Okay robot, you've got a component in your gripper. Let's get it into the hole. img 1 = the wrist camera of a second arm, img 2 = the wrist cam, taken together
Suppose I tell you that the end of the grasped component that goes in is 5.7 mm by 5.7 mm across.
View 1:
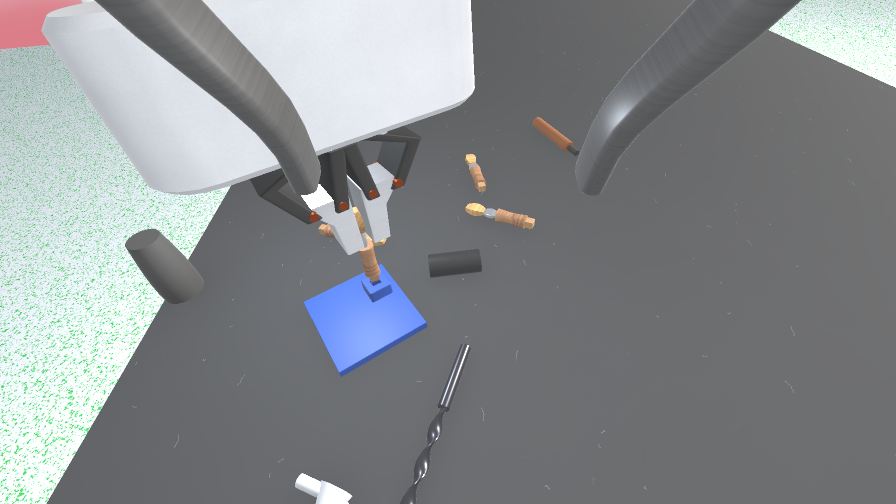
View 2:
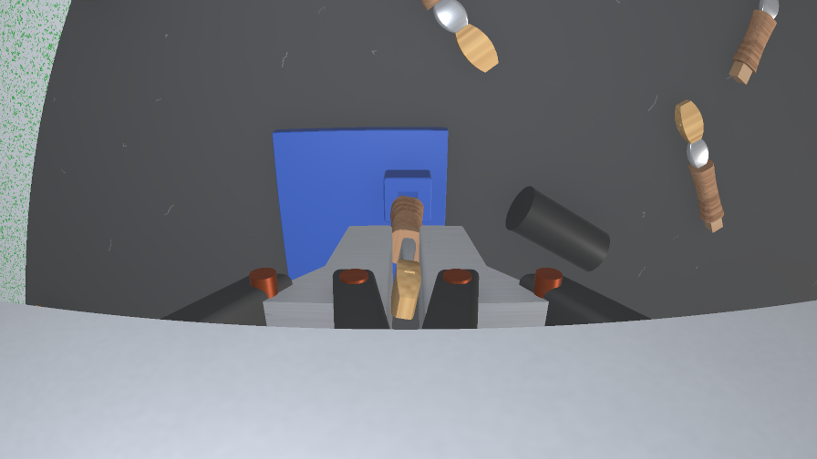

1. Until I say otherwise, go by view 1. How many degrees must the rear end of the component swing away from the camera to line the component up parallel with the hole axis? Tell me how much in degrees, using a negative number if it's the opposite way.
0
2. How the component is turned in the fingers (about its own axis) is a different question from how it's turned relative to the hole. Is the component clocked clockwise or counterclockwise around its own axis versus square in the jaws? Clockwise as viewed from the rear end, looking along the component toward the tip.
Clockwise
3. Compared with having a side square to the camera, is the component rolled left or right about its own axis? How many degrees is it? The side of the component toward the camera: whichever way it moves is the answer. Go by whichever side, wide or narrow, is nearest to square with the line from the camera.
Hard to tell from this view: somewhere between 20 deg left and 17 deg right. I'd look again from closer, or from another side.
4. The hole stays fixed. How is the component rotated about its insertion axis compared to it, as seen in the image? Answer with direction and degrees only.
clockwise 9 degrees
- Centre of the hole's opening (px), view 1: [375, 281]
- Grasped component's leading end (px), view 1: [374, 278]
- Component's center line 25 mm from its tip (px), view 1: [366, 250]
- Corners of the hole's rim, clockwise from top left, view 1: [369, 280], [377, 276], [381, 282], [373, 286]
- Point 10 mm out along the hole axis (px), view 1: [372, 271]
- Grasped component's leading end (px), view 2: [407, 204]
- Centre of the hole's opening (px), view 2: [407, 200]
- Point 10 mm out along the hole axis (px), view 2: [407, 212]
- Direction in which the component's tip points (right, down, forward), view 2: [0.01, -0.42, 0.91]
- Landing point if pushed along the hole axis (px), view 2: [407, 200]
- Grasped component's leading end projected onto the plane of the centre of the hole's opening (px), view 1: [375, 281]
